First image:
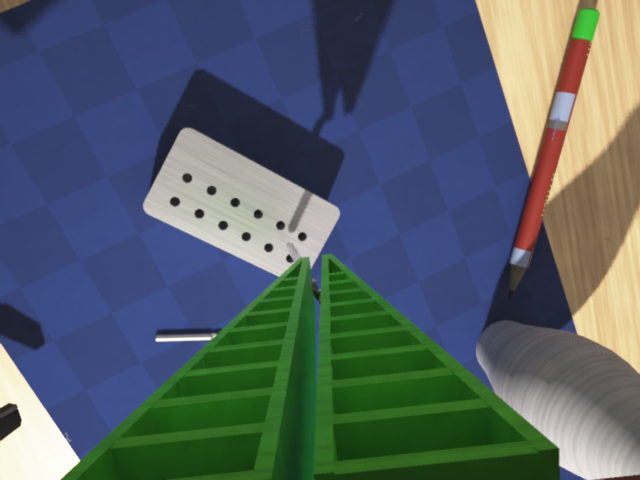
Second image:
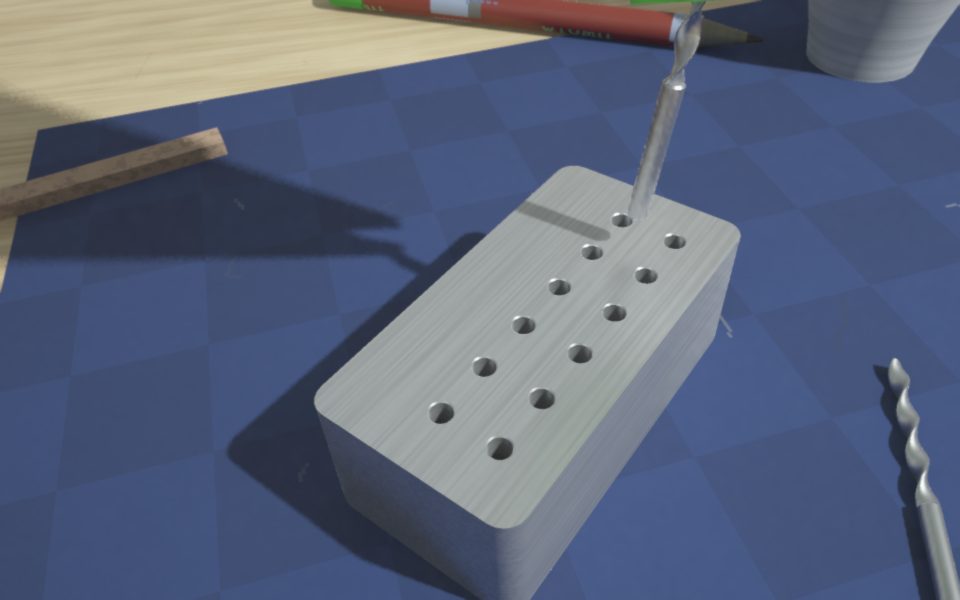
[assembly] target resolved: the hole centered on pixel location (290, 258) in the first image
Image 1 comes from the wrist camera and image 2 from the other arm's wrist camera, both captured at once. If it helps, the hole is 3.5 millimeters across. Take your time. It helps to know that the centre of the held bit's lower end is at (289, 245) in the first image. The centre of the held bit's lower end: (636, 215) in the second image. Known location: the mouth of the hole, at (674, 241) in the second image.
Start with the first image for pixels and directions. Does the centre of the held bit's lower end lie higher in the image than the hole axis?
Yes

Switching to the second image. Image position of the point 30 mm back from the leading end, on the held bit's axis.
(687, 36)

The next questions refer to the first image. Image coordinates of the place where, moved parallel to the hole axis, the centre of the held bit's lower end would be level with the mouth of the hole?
(286, 242)

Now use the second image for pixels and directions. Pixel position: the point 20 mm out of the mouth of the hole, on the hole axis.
(692, 138)

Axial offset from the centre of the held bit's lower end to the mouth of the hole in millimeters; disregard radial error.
6.3 mm

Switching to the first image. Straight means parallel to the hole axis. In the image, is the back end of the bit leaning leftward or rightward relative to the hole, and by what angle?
Rightward, 2°

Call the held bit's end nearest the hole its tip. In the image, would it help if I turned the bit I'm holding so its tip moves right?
Yes

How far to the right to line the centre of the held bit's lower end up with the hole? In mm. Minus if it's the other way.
1.4

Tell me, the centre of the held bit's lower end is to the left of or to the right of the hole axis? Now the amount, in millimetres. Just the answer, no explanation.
Left, 1.4 mm

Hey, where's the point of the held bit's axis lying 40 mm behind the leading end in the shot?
(315, 288)

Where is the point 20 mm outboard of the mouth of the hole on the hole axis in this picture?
(300, 272)

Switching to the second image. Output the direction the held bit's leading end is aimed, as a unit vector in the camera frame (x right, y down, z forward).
[-0.08, 0.71, 0.70]

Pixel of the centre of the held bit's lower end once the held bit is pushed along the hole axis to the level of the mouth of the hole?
(632, 244)

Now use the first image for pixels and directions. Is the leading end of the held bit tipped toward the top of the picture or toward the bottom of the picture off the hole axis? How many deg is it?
Up, 7°

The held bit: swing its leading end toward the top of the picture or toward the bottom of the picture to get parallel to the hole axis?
Down

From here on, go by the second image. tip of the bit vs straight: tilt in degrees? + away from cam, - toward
-3°

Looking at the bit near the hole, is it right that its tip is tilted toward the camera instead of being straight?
Yes

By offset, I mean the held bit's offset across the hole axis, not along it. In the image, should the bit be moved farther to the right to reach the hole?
Yes

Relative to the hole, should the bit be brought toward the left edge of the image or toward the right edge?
It should be brought toward the right edge.
